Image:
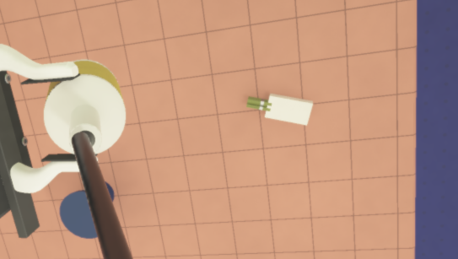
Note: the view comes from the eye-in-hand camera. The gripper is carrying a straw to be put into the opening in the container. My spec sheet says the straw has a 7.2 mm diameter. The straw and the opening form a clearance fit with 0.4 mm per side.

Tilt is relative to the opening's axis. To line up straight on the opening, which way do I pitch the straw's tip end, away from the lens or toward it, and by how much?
Away from the lens, 2°

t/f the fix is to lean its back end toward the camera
true

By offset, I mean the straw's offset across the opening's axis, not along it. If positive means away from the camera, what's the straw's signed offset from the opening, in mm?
-1.5 mm

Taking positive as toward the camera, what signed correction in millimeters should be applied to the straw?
-1.5 mm

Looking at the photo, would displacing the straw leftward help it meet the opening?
No

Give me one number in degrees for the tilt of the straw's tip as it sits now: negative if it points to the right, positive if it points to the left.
+6°

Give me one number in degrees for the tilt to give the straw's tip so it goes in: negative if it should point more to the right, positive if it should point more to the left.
-6°
